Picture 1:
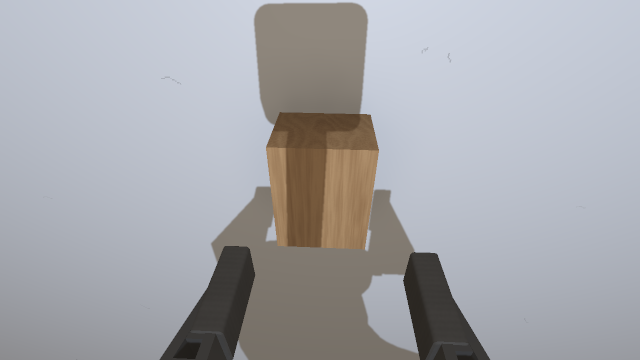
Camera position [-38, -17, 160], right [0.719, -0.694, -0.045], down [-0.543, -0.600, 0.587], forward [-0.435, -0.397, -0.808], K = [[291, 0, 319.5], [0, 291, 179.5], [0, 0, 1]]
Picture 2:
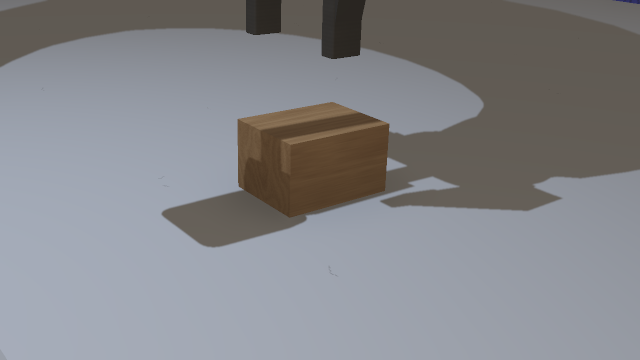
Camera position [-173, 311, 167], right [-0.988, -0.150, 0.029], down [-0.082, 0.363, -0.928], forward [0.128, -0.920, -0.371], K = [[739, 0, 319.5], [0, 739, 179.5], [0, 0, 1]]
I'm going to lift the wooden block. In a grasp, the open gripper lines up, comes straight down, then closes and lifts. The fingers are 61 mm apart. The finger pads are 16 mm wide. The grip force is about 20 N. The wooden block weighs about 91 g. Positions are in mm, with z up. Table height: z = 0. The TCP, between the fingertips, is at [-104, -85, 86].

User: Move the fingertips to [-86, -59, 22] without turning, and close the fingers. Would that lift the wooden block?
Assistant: Yes

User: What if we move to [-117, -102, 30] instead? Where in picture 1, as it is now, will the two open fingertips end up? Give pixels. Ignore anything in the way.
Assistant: [283, 208] and [385, 211]

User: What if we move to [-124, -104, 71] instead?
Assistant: [263, 272] and [386, 276]

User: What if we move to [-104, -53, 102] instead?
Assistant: [159, 252] and [354, 259]

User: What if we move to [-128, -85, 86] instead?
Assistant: [218, 284] and [358, 290]

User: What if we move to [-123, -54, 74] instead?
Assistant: [172, 221] and [317, 225]

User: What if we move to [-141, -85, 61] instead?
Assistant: [220, 252] and [335, 256]

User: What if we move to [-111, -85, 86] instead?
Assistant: [241, 269] and [390, 274]
